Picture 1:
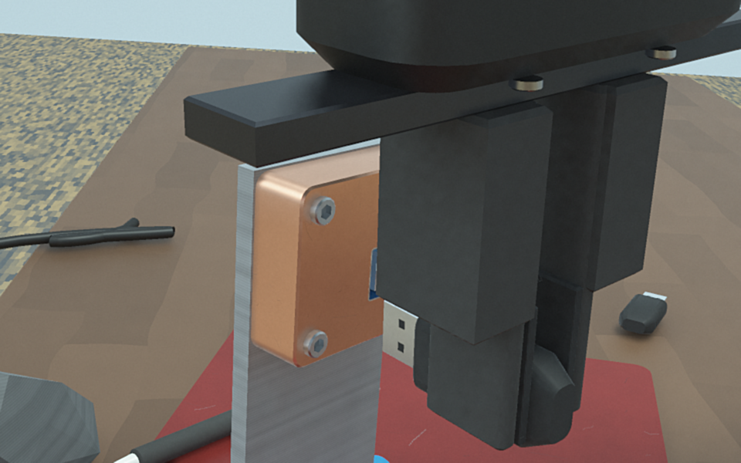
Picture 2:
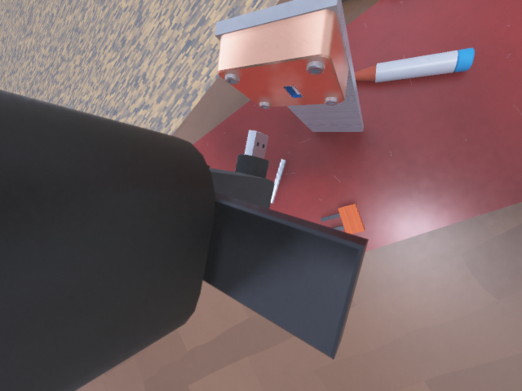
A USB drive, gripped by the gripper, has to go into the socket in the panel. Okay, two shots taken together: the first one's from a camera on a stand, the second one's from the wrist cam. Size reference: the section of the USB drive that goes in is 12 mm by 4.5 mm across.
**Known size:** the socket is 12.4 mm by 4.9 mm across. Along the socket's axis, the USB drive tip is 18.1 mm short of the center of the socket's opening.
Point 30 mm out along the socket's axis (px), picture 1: x=483, y=314
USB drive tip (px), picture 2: x=259, y=133
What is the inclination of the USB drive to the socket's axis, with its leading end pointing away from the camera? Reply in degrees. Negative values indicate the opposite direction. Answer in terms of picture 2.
-3
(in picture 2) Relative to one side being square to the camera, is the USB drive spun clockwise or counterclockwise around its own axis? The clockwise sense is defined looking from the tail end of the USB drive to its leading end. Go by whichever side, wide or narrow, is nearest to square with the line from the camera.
Counterclockwise
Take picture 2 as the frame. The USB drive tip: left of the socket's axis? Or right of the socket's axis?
Left
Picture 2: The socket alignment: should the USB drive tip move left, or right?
Right
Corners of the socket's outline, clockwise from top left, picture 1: x=372, y=249, x=386, y=245, x=383, y=295, x=368, y=300
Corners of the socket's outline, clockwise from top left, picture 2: x=283, y=86, x=294, y=85, x=302, y=97, x=292, y=97
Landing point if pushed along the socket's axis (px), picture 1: x=328, y=295
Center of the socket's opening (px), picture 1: x=377, y=272
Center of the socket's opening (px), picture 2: x=293, y=92
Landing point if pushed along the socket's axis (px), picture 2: x=263, y=95
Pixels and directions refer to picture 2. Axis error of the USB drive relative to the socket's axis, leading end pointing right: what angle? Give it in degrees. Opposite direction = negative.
5
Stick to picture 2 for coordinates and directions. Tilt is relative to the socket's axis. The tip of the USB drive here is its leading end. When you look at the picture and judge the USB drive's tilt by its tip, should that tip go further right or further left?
The tip should go further left.
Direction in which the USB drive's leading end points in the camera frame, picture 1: [-0.66, -0.30, 0.69]
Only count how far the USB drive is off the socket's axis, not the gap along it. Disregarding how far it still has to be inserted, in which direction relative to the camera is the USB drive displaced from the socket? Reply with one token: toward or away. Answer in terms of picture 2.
away
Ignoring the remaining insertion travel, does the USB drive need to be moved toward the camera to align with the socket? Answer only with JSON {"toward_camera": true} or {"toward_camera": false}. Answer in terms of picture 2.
{"toward_camera": true}
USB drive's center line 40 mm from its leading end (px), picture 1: x=539, y=401
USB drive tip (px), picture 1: x=390, y=322
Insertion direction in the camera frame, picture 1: [-0.74, -0.27, 0.62]
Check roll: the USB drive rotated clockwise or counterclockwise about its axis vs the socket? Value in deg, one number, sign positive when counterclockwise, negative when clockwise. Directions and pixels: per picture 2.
4
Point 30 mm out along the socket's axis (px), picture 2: x=285, y=158
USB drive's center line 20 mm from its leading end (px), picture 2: x=251, y=172
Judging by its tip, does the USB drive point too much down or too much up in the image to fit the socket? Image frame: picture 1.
up
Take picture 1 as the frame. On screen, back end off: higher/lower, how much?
Lower, 3°
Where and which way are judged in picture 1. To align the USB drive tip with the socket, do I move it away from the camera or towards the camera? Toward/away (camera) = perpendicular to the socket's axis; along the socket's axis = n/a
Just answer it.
Away
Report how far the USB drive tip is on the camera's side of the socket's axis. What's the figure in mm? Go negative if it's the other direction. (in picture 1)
13.4
